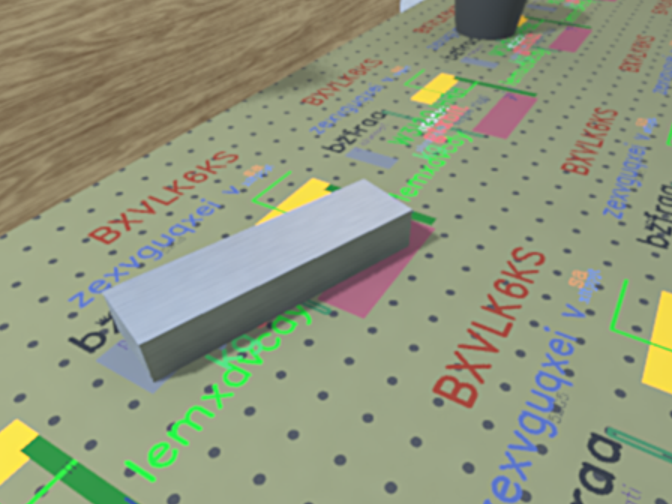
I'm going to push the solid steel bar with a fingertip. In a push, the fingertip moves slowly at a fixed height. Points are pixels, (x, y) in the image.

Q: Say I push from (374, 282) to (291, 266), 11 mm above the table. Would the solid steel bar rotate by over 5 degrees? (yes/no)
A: yes
